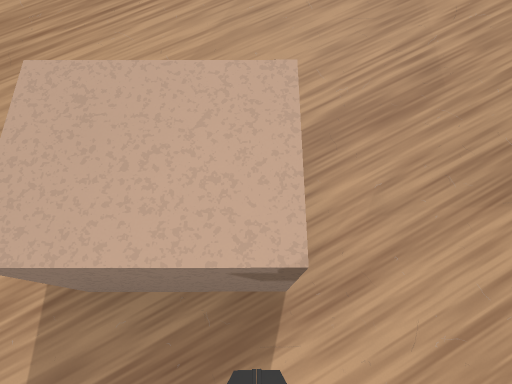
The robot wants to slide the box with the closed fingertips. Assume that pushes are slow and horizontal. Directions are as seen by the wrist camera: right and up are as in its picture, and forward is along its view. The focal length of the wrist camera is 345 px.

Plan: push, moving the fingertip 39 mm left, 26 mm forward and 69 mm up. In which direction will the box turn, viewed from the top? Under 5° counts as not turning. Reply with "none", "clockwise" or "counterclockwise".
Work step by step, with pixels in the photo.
The push goes from (256, 377) to (157, 167).
In the photo, it goes mostly up.
The center of mass is at (176, 194). Projected to the push's height, it's at (164, 176).
The push's line passes through the center of mass.
Pushing up, through the center of mass, slides it with almost no turn.
Answer: none
